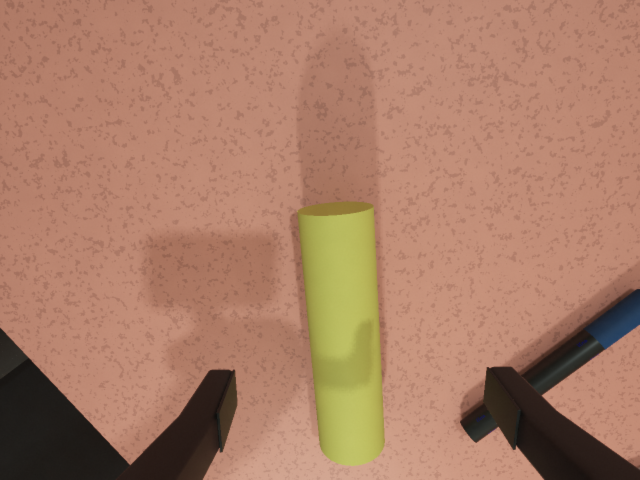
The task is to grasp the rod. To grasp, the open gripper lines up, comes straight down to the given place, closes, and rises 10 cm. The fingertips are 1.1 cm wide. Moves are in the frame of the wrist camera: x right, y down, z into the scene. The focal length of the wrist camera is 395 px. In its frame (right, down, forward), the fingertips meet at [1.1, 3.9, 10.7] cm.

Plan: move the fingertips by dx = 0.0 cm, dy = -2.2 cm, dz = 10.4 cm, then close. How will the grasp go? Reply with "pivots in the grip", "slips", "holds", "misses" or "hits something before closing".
slips
